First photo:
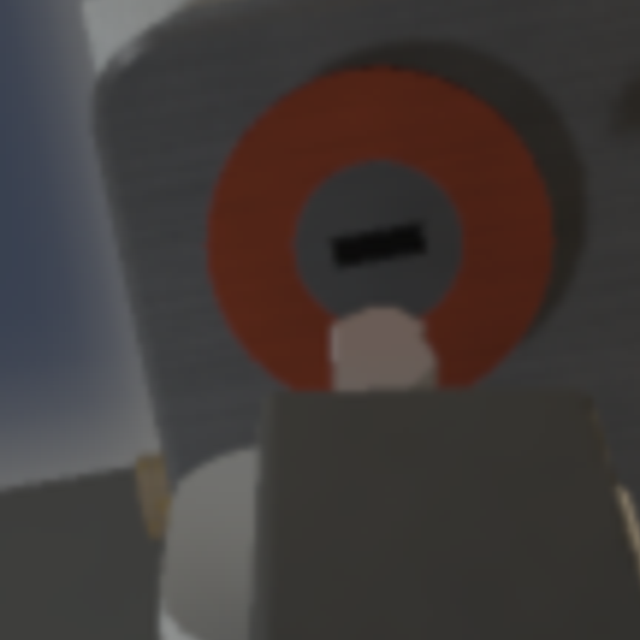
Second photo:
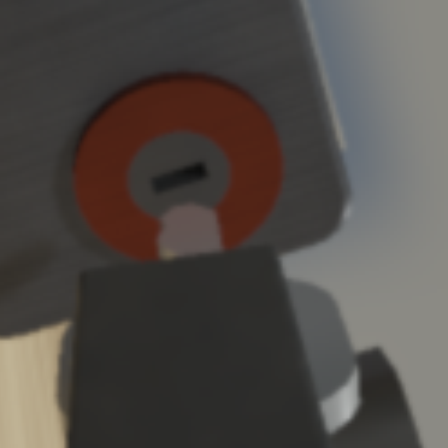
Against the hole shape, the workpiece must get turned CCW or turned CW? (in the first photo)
CCW

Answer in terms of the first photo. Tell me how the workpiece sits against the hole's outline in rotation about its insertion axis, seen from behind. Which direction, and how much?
Clockwise, 11 degrees

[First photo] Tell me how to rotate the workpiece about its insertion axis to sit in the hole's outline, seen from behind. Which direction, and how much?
Counterclockwise, 11 degrees

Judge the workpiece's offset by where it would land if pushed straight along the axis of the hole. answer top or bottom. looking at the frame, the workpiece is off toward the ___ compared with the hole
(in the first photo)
bottom

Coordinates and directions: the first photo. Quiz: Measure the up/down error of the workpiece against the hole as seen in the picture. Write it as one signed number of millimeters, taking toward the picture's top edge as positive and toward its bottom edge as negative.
-3.2 mm

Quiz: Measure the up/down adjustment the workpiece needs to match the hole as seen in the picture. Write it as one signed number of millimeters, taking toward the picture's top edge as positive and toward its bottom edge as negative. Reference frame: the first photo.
+3.2 mm

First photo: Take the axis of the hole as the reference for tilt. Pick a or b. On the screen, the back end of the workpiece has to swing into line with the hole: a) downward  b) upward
b

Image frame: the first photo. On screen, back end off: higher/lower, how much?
Lower, 10°
